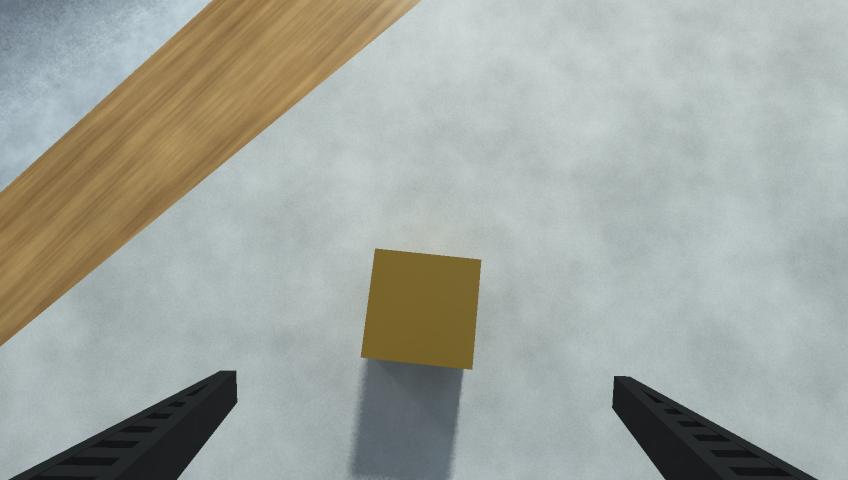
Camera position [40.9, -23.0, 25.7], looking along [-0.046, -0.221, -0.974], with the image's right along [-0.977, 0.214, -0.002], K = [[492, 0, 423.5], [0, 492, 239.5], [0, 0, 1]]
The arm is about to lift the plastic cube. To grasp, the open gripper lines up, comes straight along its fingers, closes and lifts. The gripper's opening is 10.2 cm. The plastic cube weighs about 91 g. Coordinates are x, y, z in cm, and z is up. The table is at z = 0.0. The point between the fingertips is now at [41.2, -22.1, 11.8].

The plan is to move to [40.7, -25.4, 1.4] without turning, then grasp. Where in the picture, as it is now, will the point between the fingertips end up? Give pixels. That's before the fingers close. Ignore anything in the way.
[419, 305]

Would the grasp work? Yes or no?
Yes

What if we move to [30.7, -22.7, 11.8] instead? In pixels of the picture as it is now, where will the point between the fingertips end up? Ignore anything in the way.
[779, 284]

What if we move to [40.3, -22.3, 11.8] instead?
[454, 373]
